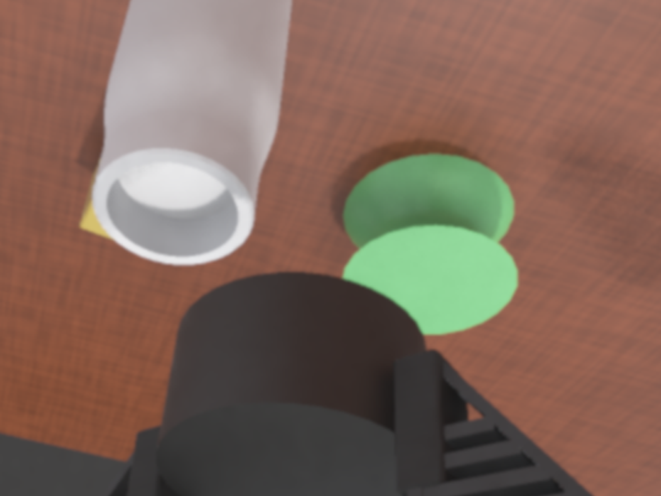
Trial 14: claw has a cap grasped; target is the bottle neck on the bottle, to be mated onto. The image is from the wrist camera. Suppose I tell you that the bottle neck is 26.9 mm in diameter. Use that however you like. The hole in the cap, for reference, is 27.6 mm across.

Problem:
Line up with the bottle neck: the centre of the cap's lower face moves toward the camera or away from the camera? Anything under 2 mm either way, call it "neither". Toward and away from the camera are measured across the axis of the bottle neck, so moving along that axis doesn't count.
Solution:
Away
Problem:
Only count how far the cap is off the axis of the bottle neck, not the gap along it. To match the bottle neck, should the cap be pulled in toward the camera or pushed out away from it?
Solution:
Pushed out
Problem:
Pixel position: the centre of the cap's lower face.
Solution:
x=299, y=350
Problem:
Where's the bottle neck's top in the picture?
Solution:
x=172, y=212
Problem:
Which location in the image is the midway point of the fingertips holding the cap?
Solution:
x=287, y=407
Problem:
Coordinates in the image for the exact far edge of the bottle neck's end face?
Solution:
x=169, y=263
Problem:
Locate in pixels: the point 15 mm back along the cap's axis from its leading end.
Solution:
x=290, y=449
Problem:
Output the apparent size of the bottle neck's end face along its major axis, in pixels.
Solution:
156 px
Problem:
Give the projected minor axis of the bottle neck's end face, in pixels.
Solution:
108 px
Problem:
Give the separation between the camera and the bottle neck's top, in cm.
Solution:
15.6 cm
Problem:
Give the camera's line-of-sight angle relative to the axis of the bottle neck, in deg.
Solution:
47.1 degrees
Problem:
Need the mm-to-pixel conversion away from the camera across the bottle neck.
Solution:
4.2
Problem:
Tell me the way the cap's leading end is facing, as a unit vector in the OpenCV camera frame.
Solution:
[0.14, -0.82, 0.56]
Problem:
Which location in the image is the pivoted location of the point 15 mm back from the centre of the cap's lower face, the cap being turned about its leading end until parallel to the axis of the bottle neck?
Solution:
x=291, y=449
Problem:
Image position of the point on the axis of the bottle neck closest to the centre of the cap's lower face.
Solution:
x=139, y=383
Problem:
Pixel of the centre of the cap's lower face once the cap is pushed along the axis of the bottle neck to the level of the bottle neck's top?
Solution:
x=313, y=169
